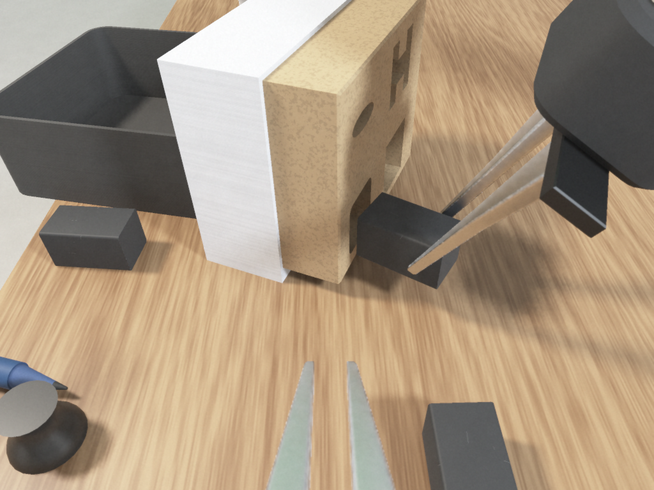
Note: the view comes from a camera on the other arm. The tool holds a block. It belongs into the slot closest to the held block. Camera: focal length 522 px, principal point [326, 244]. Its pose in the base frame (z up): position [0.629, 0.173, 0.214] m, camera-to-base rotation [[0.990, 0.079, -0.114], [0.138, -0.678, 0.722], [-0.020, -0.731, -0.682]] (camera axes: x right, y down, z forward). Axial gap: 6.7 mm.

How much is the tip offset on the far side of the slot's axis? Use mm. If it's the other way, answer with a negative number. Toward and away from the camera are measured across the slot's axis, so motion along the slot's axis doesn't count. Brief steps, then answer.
Tip at [369, 223], slot at [360, 215]
Gap along the axis ≈ 6.7 mm
Pushed straight in, it lands at [357, 220]
Its miss has a component of 1.6 px towards the camera
Scale that way ≈ 0.48 px/mm
Offset = 1.6 / 0.48 = 3.3 mm
Final answer: -3.3
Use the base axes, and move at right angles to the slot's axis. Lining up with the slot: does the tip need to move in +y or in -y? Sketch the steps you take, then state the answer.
Move down in the image ≈ -2.9 mm, along [-0.17, -0.64, -0.75]
Move away from the camera ≈ 3.5 mm, along [0.19, 0.72, -0.67]
y: -2.9 × -0.64 + 3.5 × 0.72 = 4.4 mm
Final answer: +y
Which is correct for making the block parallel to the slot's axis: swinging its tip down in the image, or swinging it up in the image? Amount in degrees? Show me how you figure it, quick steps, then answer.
Tip at [369, 223]
30 mm back along its center line: [421, 244]
If it were straight, that would be at [425, 237]
The difference has a component of 7.1 px down in the image
At about 1.98 px/mm, that's 7.1 / 1.98 = 3.6 mm
Its tail end leans asin(3.6 / 30) = 7° that way, so its tip points up in the image
Final answer: 7° down
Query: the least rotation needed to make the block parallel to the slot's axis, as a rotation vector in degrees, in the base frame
[0, 0, 10]
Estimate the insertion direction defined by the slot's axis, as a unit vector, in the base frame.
[-0.97, 0.26, 0.00]
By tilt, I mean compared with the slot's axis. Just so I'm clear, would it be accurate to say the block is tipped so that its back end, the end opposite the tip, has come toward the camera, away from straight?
Yes
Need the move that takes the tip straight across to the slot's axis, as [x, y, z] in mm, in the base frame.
[1.2, 4.4, -0.1]
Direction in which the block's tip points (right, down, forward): [-0.84, -0.36, 0.41]
